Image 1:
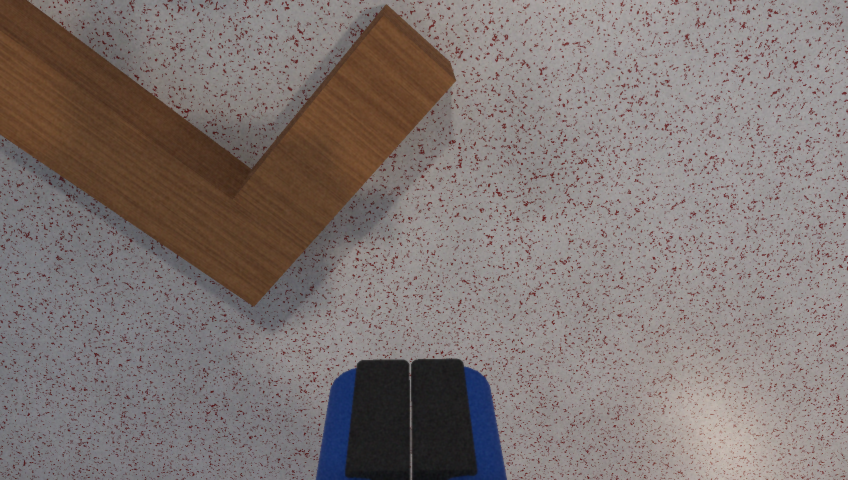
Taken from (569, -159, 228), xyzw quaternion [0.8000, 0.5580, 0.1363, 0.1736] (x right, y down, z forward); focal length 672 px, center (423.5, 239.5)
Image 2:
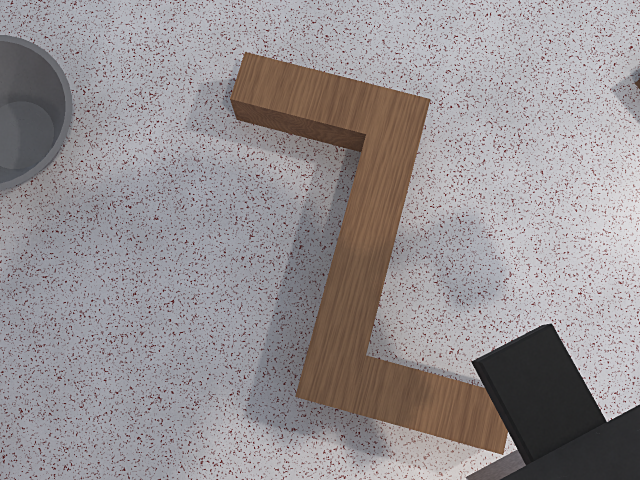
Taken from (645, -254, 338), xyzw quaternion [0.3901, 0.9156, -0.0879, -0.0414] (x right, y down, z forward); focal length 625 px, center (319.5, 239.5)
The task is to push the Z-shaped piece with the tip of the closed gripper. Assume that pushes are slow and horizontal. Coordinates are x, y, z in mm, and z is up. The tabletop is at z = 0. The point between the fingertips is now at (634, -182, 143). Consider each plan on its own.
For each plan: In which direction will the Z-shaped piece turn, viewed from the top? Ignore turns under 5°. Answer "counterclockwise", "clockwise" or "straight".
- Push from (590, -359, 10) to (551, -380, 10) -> clockwise
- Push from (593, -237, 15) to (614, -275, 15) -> clockwise
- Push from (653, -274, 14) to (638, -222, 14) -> counterclockwise
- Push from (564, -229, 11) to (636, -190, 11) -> clockwise
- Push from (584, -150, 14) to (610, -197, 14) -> clockwise
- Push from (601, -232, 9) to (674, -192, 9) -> clockwise
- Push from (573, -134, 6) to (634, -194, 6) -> clockwise
